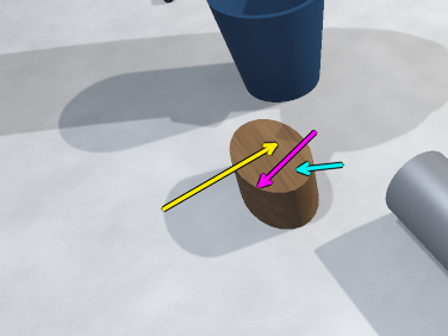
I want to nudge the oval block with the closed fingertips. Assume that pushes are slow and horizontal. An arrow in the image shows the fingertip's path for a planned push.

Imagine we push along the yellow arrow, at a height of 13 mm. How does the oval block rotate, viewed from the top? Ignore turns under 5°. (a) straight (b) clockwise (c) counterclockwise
b
